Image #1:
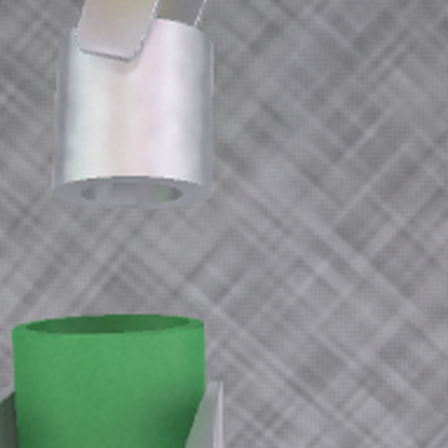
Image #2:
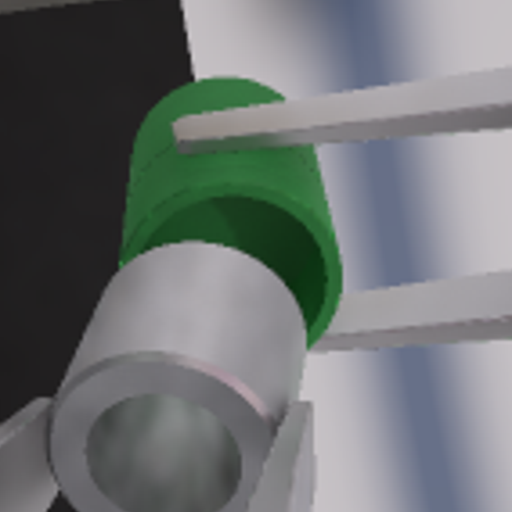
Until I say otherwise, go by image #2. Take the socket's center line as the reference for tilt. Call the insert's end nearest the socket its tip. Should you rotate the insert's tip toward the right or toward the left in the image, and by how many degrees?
Toward the left, 9°
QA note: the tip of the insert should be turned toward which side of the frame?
Left
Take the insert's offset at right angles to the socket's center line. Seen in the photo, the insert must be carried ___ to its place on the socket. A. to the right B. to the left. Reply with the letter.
A
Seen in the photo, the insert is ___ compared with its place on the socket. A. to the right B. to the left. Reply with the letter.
B
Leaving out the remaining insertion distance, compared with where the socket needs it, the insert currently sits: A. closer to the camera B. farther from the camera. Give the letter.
A
